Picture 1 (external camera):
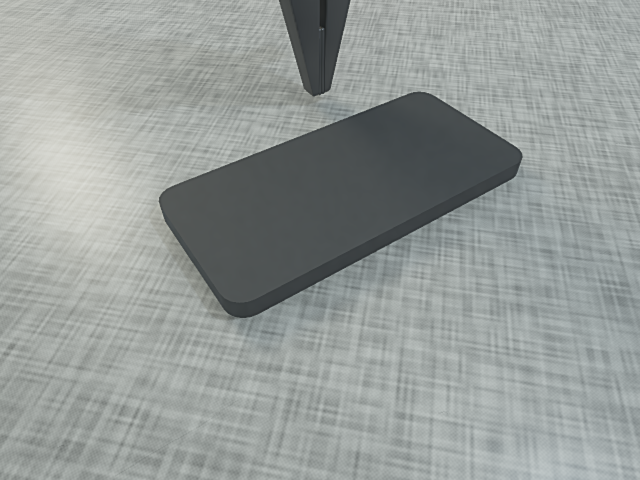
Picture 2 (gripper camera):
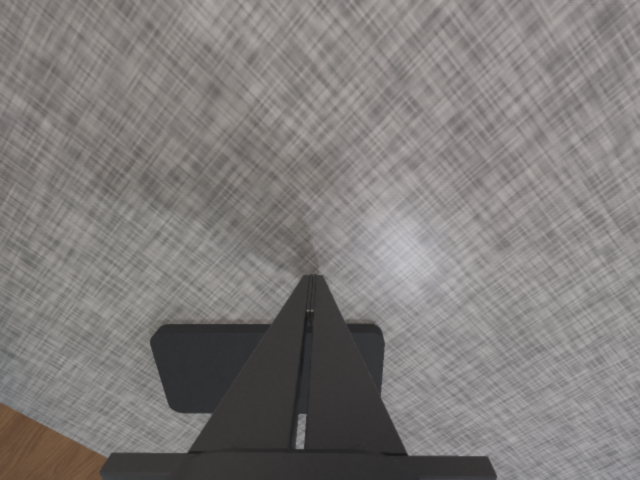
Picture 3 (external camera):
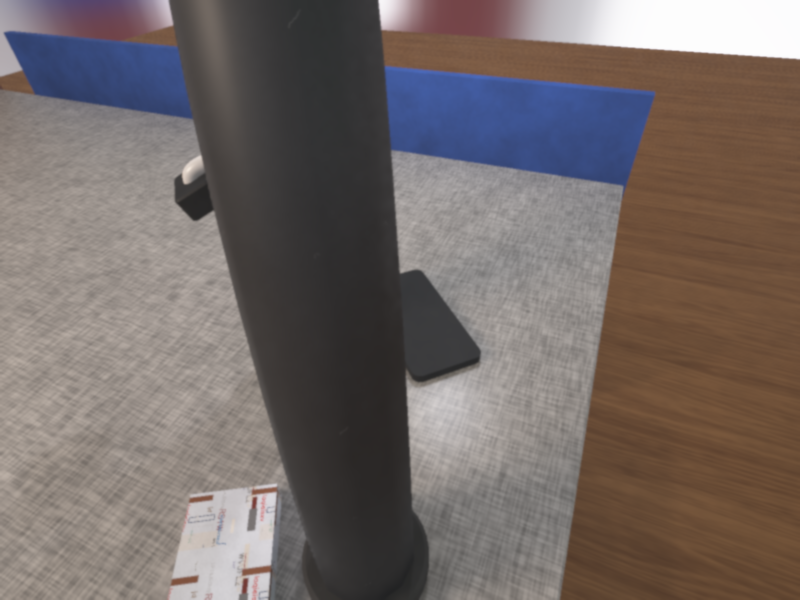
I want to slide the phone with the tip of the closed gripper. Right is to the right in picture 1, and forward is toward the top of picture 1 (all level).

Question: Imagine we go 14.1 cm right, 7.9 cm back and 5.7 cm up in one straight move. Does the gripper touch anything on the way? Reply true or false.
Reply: false
